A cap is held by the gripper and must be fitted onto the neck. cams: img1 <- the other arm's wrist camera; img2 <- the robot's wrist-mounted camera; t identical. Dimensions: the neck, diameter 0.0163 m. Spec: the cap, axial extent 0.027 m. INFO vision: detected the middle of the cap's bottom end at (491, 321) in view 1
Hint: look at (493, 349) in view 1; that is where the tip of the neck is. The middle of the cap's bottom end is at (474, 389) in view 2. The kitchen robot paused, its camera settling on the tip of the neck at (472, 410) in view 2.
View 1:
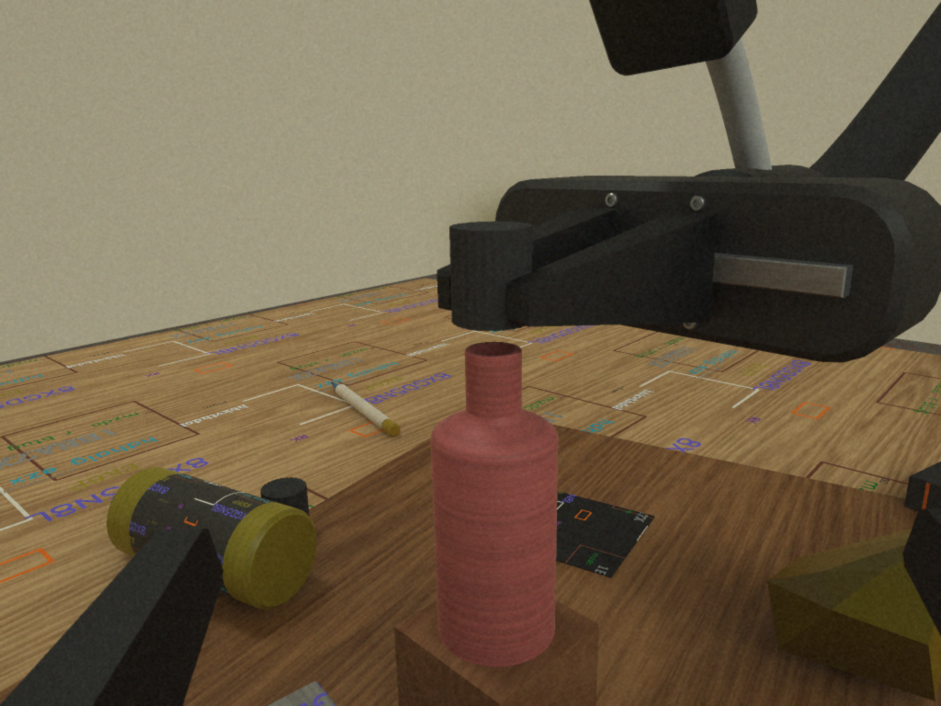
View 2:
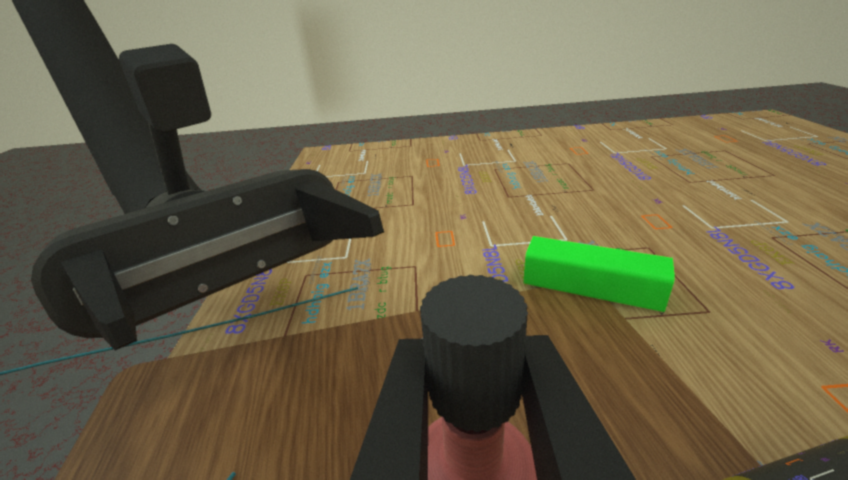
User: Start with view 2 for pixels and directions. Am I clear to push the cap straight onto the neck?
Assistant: Yes. It's lined up and straight, so slide it straight on.
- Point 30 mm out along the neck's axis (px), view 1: (491, 243)
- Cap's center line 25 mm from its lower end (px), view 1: (490, 231)
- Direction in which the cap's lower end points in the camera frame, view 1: [0.02, 0.96, 0.29]
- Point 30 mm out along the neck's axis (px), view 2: (471, 323)
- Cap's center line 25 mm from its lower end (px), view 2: (473, 312)
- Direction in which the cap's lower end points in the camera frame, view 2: [0.08, 0.85, 0.52]
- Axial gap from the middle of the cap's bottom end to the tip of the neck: 8.1 mm
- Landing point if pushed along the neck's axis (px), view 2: (474, 410)
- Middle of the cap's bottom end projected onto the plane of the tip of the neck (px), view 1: (491, 348)
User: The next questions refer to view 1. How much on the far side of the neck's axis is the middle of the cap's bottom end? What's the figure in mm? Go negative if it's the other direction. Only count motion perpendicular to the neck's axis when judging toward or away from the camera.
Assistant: 0.3
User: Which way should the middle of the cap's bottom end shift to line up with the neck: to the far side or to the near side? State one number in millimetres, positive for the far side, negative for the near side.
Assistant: -0.3
